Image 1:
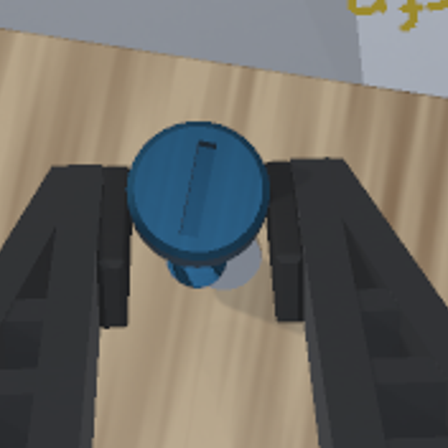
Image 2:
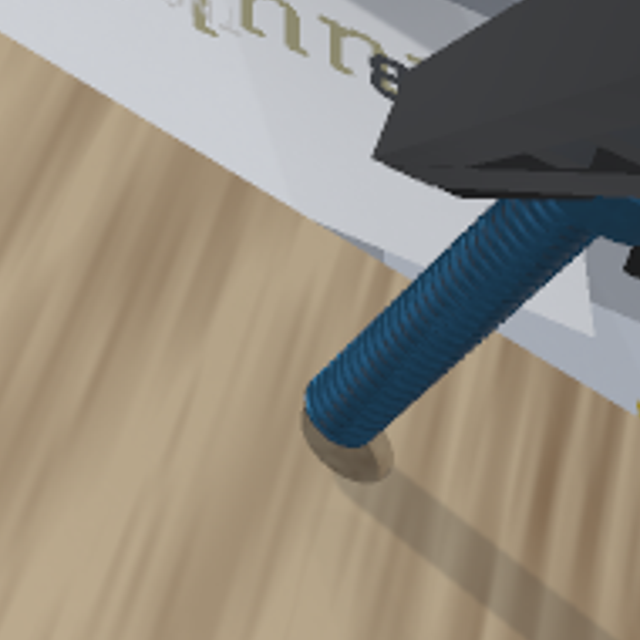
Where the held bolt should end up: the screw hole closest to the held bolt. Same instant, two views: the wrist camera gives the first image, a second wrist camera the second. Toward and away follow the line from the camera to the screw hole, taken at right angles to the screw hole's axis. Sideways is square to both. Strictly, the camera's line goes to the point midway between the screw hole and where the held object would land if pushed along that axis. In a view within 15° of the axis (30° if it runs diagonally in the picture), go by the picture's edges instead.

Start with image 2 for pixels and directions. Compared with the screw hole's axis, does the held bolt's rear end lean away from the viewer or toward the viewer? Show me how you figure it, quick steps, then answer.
If it were straight, the held bolt would be seen about 51° from end-on
It's seen about 45° from end-on
Its rear end leans 51 - 45 = 6° toward the viewer, so its tip points away from the viewer
Final answer: Toward

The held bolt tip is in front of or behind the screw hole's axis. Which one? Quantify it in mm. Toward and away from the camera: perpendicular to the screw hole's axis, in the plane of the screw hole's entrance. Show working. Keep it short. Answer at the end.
Image 2: tip at [339, 412], screw hole at [347, 438]
Image 1: tip at [196, 259], screw hole at [223, 253]
Let g be the gap along the axis, d the offset away from image 2's camera, and s the offset to the right in image 2
s ≈ -1.6 mm
In image 2 it looks 1.0 mm out along the axis: 0.78 g + 0.63 d = 1.0
In image 1 it looks -0.6 mm out along the axis: 0.3 g + 0.86 d - 0.4 s = -0.6
Solving: g = 3.4 mm, d = -2.6 mm
Final answer: 2.6 mm in front

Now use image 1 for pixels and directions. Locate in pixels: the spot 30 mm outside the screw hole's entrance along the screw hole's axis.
[225, 148]

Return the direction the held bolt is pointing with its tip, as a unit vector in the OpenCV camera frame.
[0.00, 0.21, 0.98]

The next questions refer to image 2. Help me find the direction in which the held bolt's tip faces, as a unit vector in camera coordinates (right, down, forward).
[-0.41, 0.54, 0.73]

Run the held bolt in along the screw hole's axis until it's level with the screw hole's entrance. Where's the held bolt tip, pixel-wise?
[313, 441]

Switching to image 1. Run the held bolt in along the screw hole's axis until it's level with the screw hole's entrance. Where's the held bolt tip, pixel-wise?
[197, 269]

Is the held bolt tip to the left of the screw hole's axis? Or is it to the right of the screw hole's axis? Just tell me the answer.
Left

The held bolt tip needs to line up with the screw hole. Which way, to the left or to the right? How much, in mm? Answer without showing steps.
2.6 mm right

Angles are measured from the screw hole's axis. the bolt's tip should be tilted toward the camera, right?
yes

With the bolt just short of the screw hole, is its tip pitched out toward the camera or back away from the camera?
Back away from the camera
